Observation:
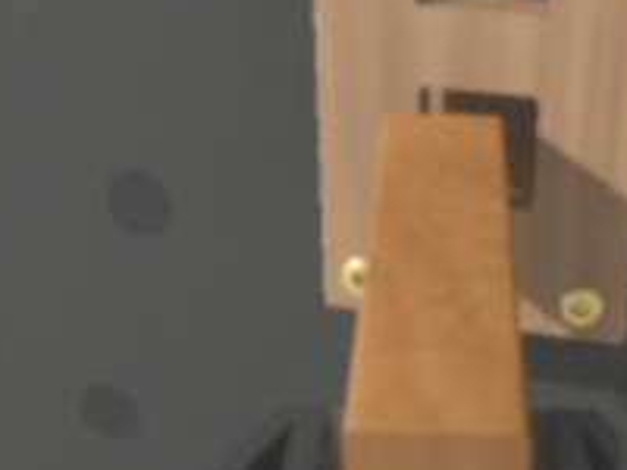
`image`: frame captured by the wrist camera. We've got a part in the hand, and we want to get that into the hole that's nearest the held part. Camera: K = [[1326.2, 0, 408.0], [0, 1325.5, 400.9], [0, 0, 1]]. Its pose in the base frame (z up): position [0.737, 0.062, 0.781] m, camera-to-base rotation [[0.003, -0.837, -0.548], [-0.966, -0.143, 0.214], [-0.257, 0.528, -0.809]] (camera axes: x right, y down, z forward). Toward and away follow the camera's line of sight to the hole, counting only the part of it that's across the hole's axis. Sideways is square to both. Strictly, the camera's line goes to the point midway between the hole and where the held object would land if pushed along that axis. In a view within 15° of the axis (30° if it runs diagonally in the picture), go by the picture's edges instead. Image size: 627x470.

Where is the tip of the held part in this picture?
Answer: (442, 170)

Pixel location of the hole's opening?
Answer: (476, 149)

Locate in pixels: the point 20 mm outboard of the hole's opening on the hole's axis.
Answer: (436, 219)

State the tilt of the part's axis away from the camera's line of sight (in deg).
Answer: 23°

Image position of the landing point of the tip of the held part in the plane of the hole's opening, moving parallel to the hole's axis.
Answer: (451, 155)

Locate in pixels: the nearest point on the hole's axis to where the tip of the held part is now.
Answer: (467, 165)

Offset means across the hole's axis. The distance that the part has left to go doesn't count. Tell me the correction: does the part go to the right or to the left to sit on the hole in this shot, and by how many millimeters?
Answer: To the right, 2.2 millimeters

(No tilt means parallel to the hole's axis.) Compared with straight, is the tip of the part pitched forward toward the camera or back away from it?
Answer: The tip is pitched back away from the camera.

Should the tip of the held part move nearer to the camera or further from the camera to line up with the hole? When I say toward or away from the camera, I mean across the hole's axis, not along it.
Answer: nearer

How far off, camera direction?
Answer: 2.3 mm too far from the camera.

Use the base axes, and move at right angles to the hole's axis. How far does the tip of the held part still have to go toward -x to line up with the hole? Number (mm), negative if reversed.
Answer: -1.0

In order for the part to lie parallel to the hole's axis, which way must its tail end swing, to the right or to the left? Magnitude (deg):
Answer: left, 11°

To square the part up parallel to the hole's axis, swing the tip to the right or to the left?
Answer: right

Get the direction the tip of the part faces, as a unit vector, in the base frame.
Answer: [-0.01, 0.23, -0.97]

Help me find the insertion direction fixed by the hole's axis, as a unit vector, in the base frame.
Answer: [0.00, 0.00, -1.00]

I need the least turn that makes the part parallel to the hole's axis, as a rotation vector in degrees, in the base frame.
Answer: [-13, -1, 0]
